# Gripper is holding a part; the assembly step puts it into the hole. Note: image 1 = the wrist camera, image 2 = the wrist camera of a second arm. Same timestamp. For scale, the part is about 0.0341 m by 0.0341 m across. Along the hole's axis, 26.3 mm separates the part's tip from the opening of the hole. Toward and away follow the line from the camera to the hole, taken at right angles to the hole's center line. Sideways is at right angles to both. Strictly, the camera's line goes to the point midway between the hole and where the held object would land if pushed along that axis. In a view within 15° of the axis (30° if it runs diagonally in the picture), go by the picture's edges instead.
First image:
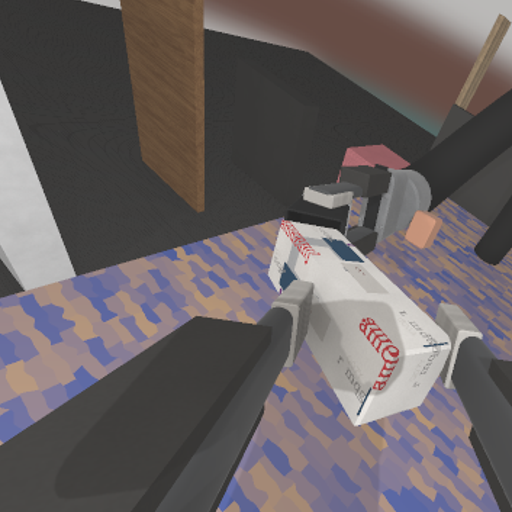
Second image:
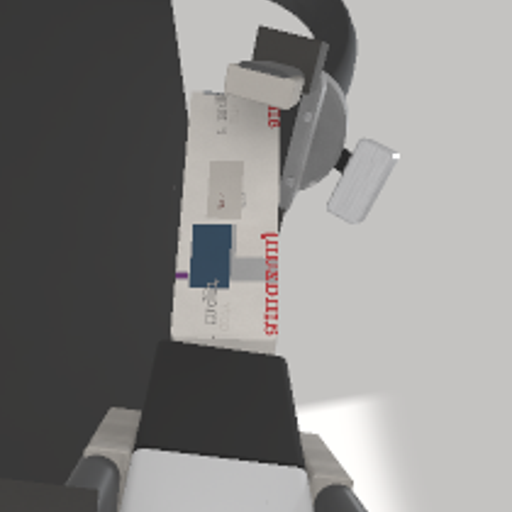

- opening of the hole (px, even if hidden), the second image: [213, 401]
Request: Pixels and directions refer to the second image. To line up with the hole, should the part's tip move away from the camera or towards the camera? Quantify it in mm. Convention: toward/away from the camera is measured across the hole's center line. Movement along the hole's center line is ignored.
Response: towards, 1.1 mm
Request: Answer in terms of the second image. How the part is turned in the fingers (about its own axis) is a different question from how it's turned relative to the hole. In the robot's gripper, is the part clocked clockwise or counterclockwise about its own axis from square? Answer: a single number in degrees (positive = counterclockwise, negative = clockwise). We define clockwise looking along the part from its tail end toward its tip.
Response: -13
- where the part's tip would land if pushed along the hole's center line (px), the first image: [311, 236]
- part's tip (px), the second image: [224, 360]
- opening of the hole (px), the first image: [311, 241]
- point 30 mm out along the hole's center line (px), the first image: [301, 258]
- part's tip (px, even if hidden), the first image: [302, 250]
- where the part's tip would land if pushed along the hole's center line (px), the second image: [224, 404]
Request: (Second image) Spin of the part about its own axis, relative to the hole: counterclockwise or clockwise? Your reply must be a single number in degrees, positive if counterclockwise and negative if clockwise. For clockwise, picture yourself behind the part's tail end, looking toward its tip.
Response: -10
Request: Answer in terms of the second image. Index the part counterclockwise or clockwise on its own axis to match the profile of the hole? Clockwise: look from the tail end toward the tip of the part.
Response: counterclockwise
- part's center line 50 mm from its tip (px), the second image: [230, 241]
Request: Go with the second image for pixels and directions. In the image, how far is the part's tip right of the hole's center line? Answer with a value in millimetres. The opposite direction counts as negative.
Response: 3.4
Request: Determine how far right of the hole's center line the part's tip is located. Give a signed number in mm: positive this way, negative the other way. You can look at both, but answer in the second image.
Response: 3.4
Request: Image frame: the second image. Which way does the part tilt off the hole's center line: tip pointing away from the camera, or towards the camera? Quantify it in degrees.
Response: away, 34°
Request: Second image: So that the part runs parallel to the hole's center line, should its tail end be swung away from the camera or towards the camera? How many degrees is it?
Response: away, 34°
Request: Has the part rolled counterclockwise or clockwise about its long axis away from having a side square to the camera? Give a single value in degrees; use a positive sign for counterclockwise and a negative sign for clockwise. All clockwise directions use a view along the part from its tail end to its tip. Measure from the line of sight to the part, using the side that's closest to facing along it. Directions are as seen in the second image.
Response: -2
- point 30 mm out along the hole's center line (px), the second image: [215, 351]
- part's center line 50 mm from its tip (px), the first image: [339, 297]
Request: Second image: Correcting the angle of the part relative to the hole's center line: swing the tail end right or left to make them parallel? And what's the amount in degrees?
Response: left, 1°
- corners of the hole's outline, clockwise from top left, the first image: [287, 211], [340, 222], [333, 269], [283, 259]
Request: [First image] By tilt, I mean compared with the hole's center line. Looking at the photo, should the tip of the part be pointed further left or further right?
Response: It should be pointed further right.
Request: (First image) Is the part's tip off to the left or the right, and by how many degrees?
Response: The left, 32°
